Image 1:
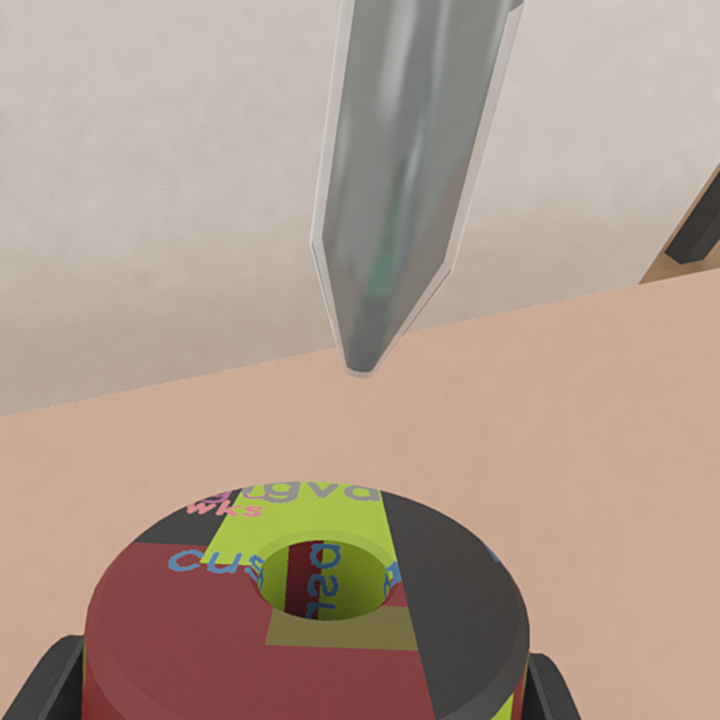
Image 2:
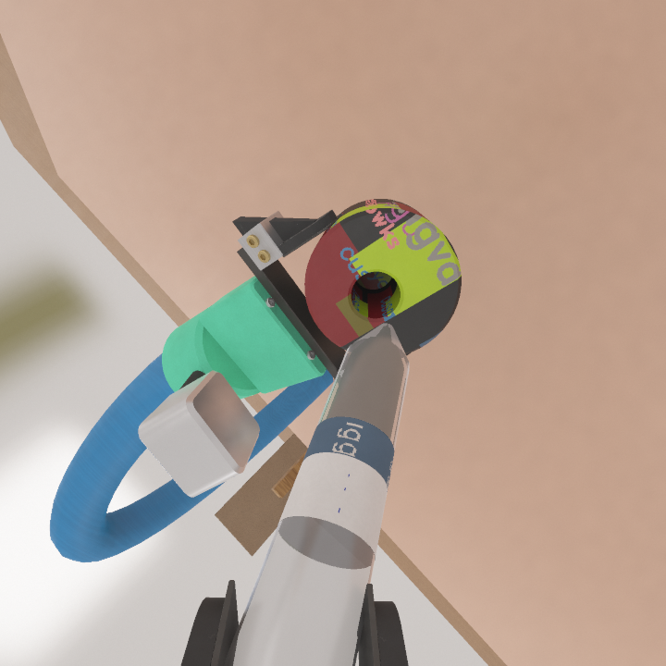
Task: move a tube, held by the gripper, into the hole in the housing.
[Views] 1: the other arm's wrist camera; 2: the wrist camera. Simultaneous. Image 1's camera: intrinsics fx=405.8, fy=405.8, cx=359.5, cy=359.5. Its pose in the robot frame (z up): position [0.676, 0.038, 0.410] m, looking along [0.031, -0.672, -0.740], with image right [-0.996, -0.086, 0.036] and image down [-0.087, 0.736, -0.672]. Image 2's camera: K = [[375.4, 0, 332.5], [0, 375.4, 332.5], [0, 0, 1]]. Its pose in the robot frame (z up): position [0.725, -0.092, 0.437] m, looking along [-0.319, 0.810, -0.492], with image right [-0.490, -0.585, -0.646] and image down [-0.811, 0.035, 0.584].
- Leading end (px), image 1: (358, 371)
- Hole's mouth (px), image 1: (325, 567)
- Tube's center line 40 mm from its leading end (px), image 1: (421, 53)
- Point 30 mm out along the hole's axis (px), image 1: (341, 372)
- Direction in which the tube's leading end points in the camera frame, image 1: [-0.18, 0.91, 0.38]
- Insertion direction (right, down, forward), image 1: [-0.08, 0.99, 0.08]
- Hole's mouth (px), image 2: (375, 296)
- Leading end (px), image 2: (386, 329)
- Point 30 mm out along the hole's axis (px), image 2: (378, 325)
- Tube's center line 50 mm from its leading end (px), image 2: (349, 456)
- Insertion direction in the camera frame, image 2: [0.08, -0.40, 0.91]
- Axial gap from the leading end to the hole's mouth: 30.2 mm
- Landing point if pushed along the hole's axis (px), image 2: (382, 299)
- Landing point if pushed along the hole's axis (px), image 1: (342, 562)
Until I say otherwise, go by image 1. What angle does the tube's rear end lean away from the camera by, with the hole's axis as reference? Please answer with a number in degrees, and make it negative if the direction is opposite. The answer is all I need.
-17.8
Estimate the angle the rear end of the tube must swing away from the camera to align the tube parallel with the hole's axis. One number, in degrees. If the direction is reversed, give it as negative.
+17.8
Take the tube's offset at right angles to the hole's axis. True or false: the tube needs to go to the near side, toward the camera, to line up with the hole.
True
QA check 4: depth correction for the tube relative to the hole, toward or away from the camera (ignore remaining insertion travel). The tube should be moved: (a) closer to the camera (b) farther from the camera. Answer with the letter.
a
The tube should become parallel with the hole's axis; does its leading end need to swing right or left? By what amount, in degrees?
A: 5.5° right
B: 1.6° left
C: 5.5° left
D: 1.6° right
A
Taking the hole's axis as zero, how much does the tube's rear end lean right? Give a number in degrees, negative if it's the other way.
+5.5
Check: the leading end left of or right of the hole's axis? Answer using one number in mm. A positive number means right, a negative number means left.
+2.5
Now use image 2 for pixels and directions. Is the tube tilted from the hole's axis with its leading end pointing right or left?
Right
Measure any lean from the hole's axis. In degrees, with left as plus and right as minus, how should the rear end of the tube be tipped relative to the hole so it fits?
-13.9°
